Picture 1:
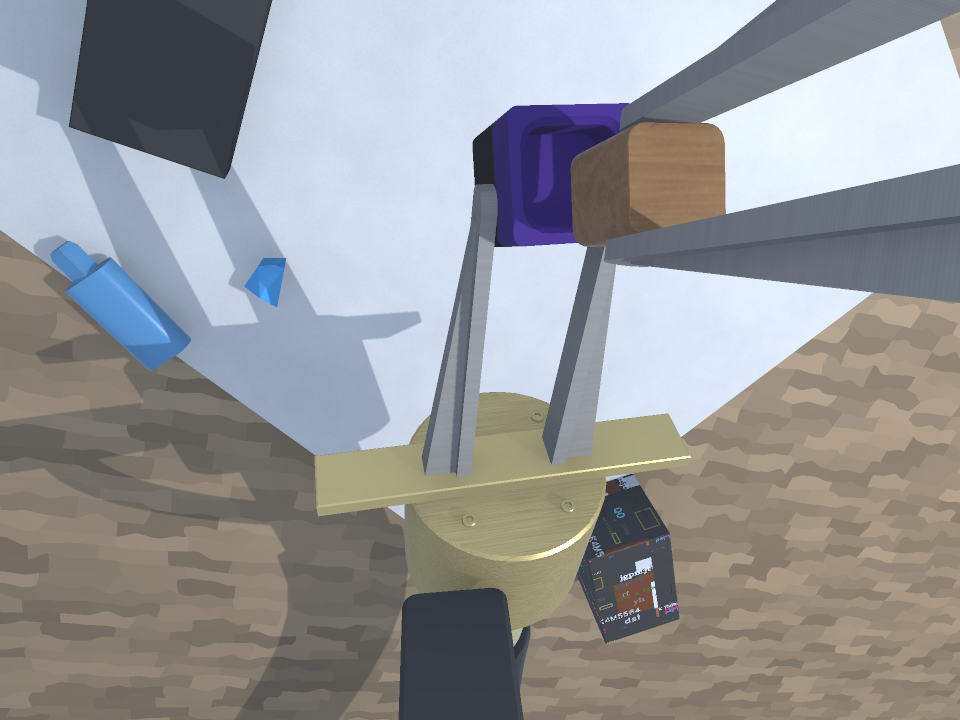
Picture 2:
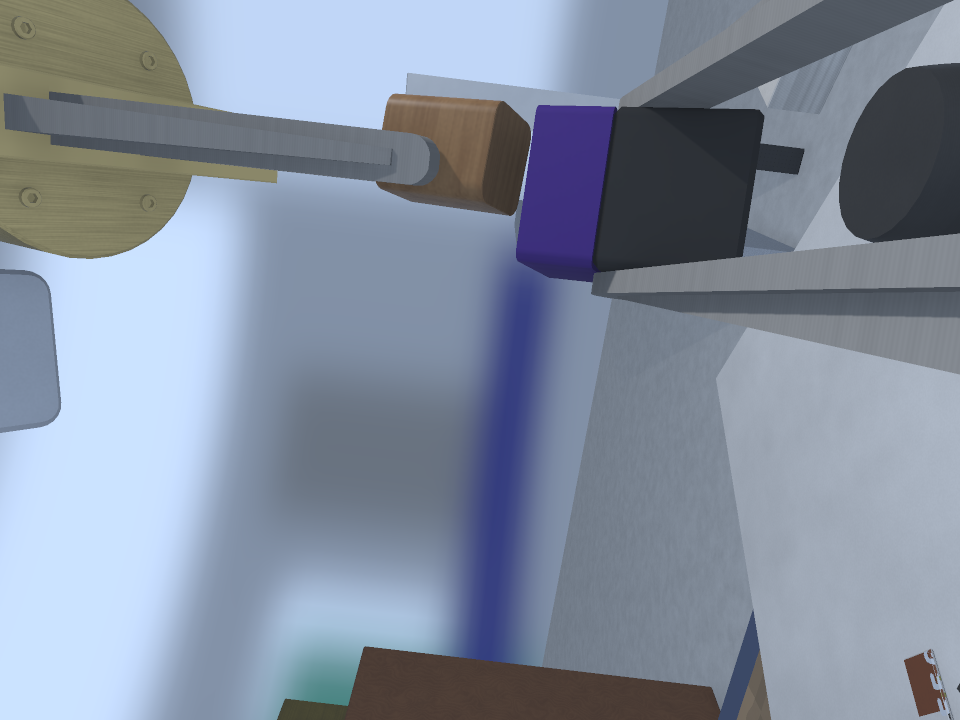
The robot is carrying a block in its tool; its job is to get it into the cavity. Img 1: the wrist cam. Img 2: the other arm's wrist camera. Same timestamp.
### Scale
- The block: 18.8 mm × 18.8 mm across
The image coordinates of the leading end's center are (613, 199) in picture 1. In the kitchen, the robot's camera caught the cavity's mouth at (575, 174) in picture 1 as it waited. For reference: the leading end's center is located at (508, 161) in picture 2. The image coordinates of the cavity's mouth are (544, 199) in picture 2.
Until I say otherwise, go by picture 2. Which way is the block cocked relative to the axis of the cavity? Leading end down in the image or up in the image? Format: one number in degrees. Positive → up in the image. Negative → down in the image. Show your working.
Leading end at (508, 161)
10 mm back along its center line: (462, 156)
If it were straight, that would be at (460, 159)
The difference has a component of 2.7 px up in the image
At about 5.21 px/mm, that's 2.7 / 5.21 = 0.5 mm
Its rear end leans asin(0.5 / 10) = 3° that way, so its leading end points down in the image
So: -3
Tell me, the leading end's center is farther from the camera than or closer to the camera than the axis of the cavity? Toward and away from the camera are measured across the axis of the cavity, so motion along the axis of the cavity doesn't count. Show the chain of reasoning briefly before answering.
Picture 2: leading end at (508, 161), cavity at (544, 199)
Picture 1: leading end at (613, 199), cavity at (575, 174)
Let g be the gap along the axis, d the offset away from picture 2's camera, and s the offset downward in picture 2
s ≈ -6.8 mm
In picture 2 it looks 7.8 mm out along the axis: 0.96 g - 0.27 d - 0.01 s = 7.8
In picture 1 it looks 7.1 mm across the axis (down is positive): -0.88 d - 0.47 s = 7.1
Solving: g = 6.8 mm, d = -4.4 mm
So: closer
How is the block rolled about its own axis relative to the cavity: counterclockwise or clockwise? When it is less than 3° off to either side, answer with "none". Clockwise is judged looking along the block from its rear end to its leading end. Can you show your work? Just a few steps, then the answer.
Across its leading end, its midline runs from (498, 209) to (517, 112)
Matched to the cavity, that would run from (498, 209) to (518, 113)
So it's rolled about 2° clockwise
So: none
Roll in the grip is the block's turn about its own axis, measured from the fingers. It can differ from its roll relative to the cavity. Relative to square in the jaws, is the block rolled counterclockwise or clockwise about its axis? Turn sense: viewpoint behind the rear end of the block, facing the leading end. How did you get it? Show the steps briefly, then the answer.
Across its leading end, its midline runs from (498, 209) to (517, 112)
Square in the fingers, that would run from (501, 210) to (514, 110)
So it's rolled about 9° counterclockwise
So: counterclockwise
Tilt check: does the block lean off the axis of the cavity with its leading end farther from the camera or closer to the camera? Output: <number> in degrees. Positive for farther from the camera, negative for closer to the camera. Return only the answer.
-5
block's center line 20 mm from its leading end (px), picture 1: (666, 182)
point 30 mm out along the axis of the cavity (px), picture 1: (637, 155)
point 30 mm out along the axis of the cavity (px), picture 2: (410, 190)
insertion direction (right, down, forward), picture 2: [0.93, 0.15, -0.33]
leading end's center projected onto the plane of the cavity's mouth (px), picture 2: (541, 163)
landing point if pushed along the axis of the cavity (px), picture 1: (601, 202)
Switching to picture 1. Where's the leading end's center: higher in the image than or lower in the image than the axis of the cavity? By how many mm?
lower, 6.8 mm
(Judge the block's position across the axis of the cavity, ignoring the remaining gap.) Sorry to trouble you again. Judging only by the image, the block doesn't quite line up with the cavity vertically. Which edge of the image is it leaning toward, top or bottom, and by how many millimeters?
Bottom, 6.8 mm
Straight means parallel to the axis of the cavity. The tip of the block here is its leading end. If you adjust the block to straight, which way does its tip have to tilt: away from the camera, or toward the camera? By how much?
Away from the camera, 5 degrees
